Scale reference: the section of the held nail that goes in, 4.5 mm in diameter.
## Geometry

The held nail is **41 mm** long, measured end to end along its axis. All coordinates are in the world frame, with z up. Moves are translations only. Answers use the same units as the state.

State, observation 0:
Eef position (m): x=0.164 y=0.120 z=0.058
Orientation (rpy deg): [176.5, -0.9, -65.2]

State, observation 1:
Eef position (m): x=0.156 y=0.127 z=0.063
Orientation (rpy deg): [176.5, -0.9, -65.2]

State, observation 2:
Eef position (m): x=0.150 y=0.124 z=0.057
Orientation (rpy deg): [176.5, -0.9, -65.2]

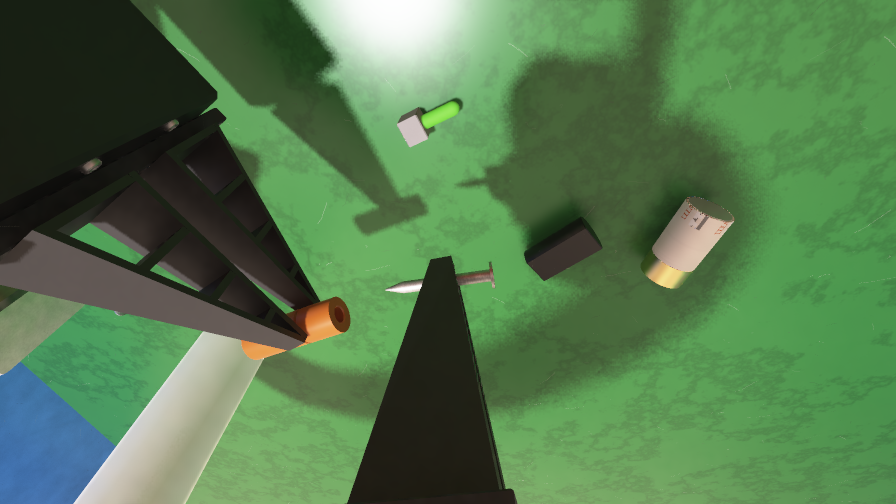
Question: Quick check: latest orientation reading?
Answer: [176.5, -0.9, -65.2]
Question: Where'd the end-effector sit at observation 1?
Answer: x=0.156 y=0.127 z=0.063
